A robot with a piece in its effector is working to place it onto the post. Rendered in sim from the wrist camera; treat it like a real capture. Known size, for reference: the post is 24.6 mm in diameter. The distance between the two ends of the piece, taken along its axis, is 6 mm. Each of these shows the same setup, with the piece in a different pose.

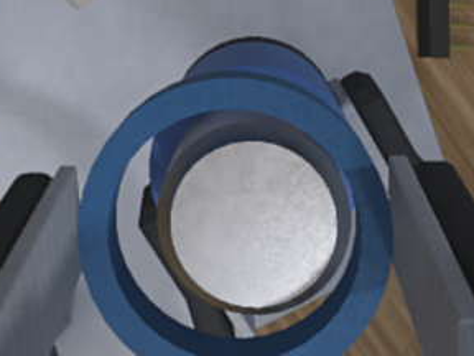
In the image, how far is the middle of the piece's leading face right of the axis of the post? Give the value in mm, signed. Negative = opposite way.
-2.3
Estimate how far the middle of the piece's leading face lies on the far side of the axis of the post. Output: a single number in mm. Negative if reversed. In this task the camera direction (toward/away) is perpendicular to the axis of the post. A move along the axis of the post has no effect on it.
-0.6
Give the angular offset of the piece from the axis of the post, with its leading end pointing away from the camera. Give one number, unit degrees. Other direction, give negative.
0
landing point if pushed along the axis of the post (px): (234, 218)

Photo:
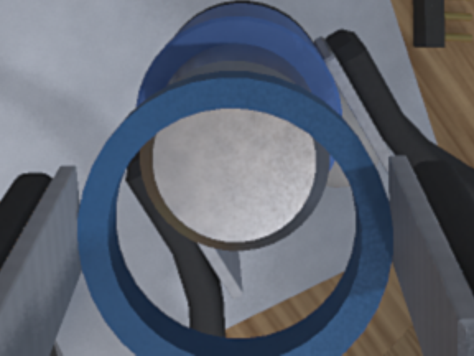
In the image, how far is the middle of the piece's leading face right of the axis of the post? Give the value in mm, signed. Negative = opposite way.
0.8
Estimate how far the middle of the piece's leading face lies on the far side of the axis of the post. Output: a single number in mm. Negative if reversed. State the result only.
6.7
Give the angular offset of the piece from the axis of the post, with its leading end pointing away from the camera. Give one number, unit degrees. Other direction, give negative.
0
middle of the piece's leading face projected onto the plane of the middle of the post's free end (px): (235, 213)

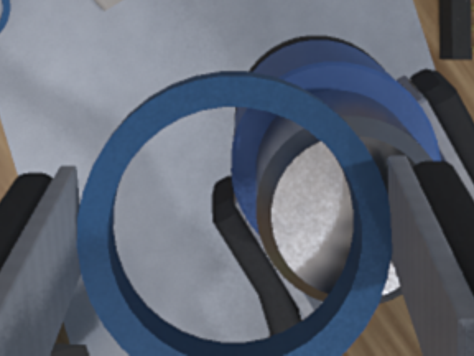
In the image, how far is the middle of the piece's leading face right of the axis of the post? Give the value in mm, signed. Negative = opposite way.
-14.9
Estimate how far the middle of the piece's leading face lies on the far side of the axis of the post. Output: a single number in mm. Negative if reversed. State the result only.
-2.3
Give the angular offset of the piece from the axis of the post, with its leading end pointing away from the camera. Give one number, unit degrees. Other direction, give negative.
2
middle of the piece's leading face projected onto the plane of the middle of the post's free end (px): (233, 213)

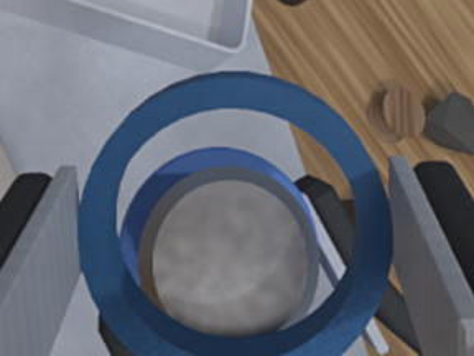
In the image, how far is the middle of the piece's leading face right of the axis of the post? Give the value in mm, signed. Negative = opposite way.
-0.1
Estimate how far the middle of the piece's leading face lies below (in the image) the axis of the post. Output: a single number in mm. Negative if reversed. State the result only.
-5.5
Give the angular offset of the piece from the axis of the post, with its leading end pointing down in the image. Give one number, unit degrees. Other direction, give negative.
-18
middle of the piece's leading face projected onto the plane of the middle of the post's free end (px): (229, 217)

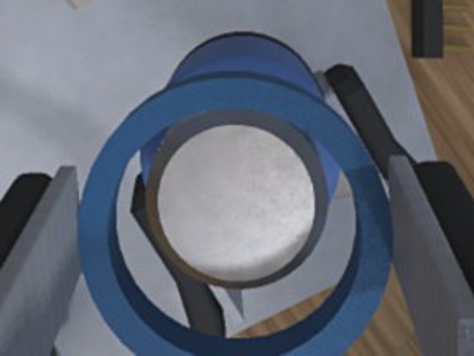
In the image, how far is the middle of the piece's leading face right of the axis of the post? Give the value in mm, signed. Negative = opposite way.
0.0
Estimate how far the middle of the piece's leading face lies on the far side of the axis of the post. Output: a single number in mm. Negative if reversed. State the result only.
0.0
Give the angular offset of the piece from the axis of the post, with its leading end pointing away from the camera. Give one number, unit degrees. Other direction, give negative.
0
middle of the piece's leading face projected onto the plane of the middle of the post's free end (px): (235, 203)

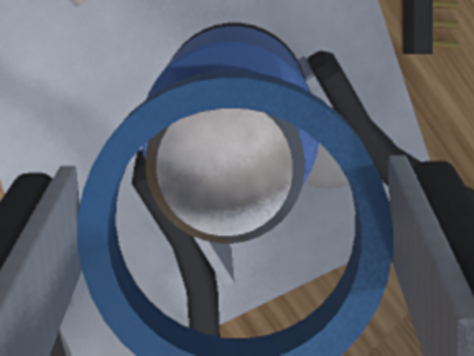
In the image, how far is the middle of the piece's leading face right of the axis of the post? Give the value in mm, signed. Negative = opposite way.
2.2
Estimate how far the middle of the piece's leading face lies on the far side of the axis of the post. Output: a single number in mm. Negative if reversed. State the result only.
0.3
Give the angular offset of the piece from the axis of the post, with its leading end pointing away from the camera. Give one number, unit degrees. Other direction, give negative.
0
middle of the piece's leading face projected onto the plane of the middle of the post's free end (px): (238, 171)

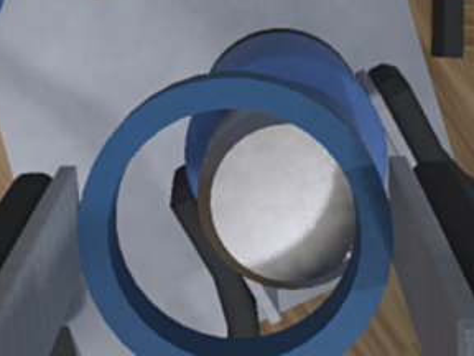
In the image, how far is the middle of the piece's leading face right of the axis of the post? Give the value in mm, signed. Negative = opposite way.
-6.9
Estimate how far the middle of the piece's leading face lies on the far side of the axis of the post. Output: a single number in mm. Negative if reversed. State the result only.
0.3
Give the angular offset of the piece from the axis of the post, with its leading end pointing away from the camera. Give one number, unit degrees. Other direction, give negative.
1
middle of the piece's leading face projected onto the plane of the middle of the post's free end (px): (236, 203)

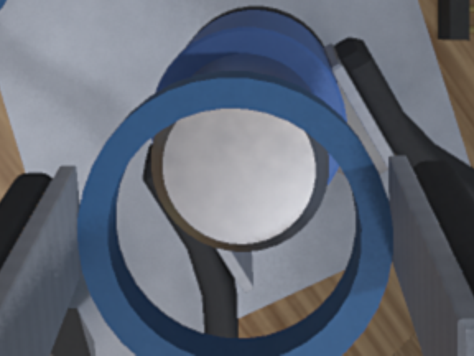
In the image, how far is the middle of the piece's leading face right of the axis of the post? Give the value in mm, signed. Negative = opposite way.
0.8
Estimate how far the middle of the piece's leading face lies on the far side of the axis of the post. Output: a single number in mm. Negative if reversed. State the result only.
3.7
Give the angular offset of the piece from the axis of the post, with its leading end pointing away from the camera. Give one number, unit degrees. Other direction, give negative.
2
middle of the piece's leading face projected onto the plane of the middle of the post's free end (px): (238, 195)
